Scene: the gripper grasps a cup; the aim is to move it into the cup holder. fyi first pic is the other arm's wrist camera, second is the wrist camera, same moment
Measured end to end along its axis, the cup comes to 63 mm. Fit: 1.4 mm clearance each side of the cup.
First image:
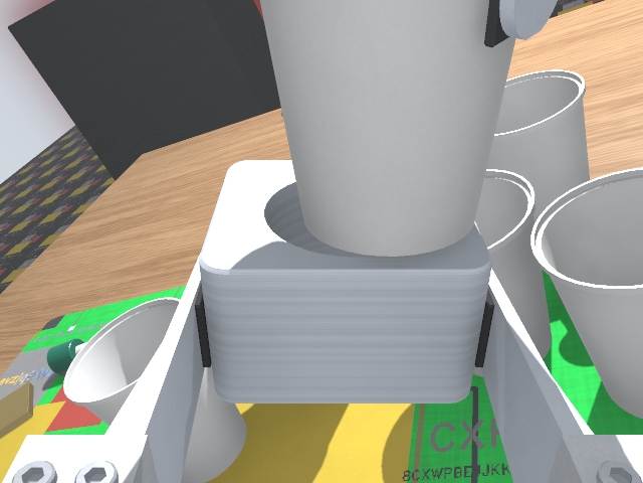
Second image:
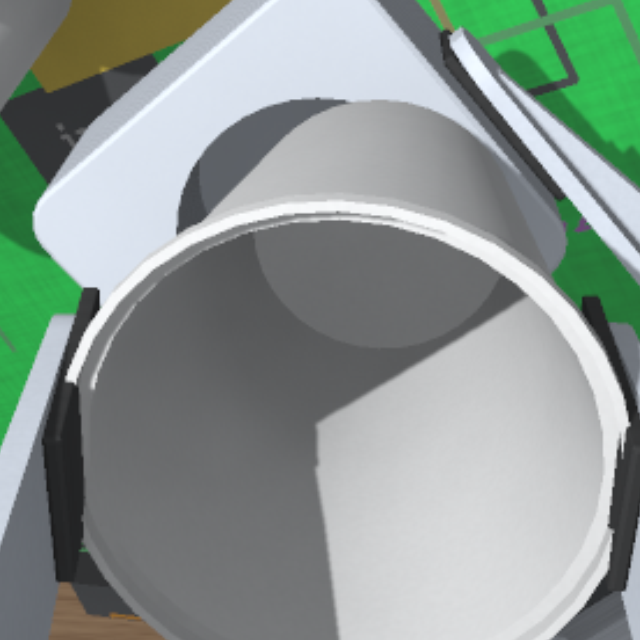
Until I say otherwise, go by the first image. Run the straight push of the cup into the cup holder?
No. Tilt the cup's tail end 3° to the right and 2° toward the viewer, pivoting on its tip. Shift the cup 7.7 mm to the left and 3.5 mm away from the viewer. Then push it straight in.
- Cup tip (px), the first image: [387, 213]
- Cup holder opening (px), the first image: [352, 209]
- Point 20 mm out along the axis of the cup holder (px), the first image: [355, 123]
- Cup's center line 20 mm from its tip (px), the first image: [388, 123]
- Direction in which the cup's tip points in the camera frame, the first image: [0.04, 0.88, 0.48]
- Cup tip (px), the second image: [380, 230]
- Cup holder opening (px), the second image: [318, 237]
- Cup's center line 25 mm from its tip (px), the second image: [367, 306]
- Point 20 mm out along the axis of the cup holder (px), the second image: [312, 296]
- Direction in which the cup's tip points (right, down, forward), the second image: [0.12, -0.40, 0.91]
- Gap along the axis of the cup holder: 1.2 mm
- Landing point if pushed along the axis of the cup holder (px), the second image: [380, 227]
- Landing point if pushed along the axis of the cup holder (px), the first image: [387, 218]
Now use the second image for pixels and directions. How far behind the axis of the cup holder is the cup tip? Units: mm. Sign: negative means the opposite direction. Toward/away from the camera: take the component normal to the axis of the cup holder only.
-2.0
